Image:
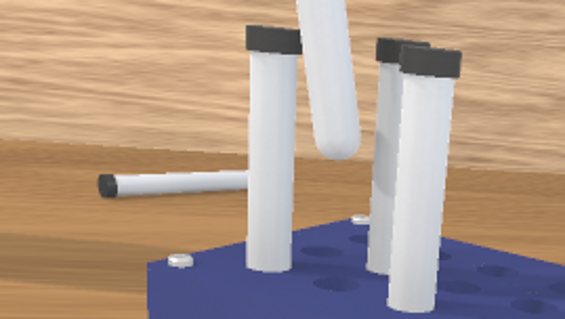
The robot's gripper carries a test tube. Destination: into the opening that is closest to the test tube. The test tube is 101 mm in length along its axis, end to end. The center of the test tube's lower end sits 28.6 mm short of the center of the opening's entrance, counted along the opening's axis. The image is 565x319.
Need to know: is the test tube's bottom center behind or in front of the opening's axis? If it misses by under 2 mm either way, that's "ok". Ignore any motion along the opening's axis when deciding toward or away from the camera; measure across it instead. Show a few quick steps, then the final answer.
Bottom at (340, 159), opening at (336, 284)
Gap along the axis ≈ 28.6 mm
Pushed straight in, it lands at (334, 277)
Its miss has a component of 6.6 px away from the viewer
Scale that way ≈ 1.17 px/mm
Offset = 6.6 / 1.17 = 5.6 mm
=> Behind
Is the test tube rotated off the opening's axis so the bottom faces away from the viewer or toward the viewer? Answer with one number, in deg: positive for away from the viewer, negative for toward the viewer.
-4
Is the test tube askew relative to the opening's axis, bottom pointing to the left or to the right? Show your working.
Bottom at (340, 159)
30 mm back along its center line: (323, 24)
If it were straight, that would be at (347, 24)
The difference has a component of 24.3 px to the left
At about 4.54 px/mm, that's 24.3 / 4.54 = 5.4 mm
Its back end leans asin(5.4 / 30) = 10° that way, so its bottom points to the right
=> Right
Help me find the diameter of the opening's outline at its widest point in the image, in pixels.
49 px
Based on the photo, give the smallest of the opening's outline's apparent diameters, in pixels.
14 px
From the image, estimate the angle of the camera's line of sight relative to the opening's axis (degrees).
73°
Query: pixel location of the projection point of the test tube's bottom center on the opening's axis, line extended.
(343, 164)
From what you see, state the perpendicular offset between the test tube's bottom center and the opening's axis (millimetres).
5.7 mm
